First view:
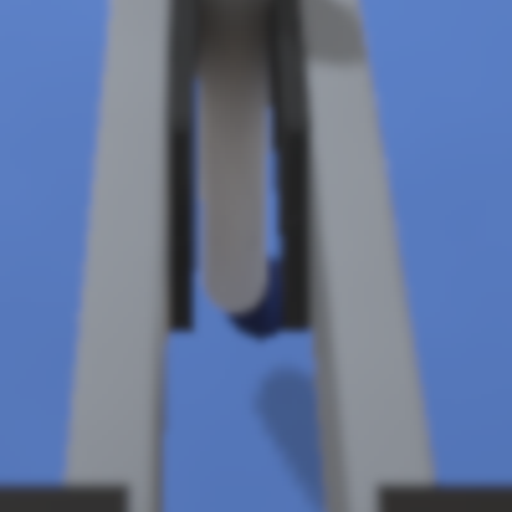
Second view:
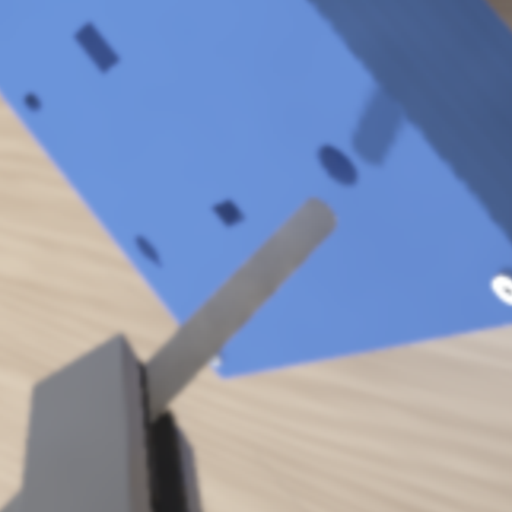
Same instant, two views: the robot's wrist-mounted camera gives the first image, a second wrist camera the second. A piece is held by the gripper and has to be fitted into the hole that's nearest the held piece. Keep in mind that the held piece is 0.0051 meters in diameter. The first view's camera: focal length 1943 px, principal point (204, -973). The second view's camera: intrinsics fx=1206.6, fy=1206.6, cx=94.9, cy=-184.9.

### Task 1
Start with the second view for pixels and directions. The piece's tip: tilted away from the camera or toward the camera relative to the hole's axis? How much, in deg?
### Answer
0 degrees

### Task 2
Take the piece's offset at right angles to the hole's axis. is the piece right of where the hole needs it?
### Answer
yes

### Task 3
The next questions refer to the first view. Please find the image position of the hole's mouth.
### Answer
(261, 296)

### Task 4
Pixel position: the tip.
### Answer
(234, 279)

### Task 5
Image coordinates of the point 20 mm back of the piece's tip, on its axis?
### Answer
(233, 154)

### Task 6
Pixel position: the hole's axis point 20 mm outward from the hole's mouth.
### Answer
(256, 178)

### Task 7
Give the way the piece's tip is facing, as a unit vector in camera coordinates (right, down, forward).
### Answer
[0.01, 0.83, 0.56]

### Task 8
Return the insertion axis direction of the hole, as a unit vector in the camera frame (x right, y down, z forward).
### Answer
[0.03, 0.83, 0.56]

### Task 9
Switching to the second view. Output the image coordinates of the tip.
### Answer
(322, 212)

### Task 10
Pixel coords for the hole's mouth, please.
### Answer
(337, 165)

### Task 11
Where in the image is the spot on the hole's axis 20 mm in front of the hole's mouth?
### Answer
(245, 264)

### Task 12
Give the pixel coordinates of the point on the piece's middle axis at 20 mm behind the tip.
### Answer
(223, 314)

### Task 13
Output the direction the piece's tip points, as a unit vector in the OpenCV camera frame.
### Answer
[0.71, -0.44, 0.56]

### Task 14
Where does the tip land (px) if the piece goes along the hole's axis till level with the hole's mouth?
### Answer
(353, 178)

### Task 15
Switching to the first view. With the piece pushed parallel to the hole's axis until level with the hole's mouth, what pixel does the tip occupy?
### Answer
(236, 318)
